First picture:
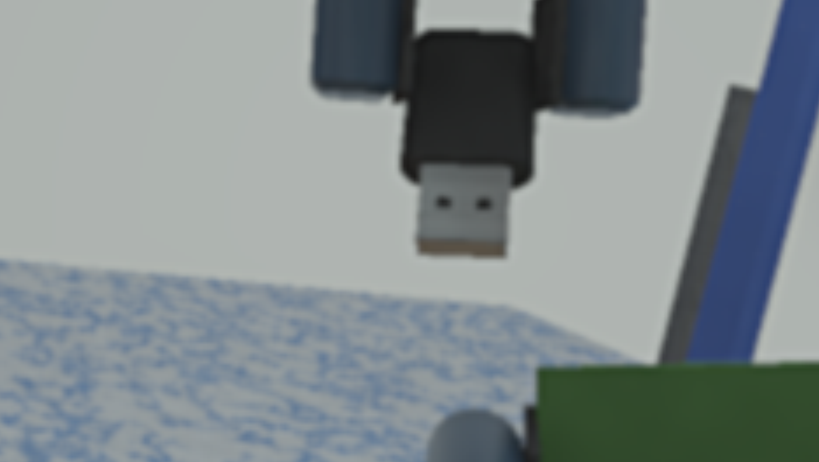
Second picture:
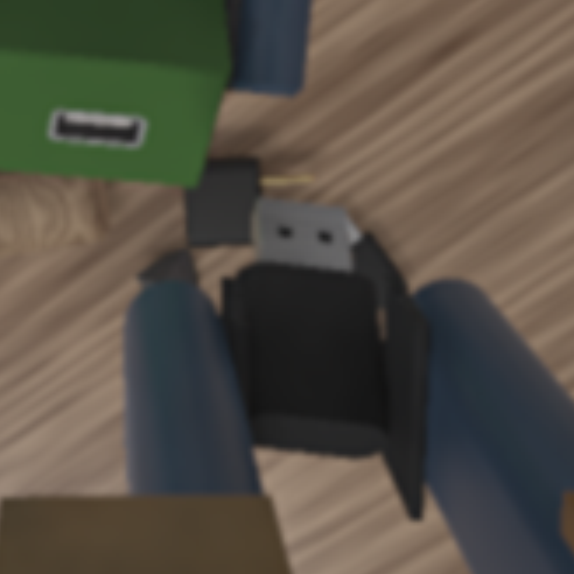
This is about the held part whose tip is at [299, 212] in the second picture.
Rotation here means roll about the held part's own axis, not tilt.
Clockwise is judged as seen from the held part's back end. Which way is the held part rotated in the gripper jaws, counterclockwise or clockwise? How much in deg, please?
Clockwise, 8°
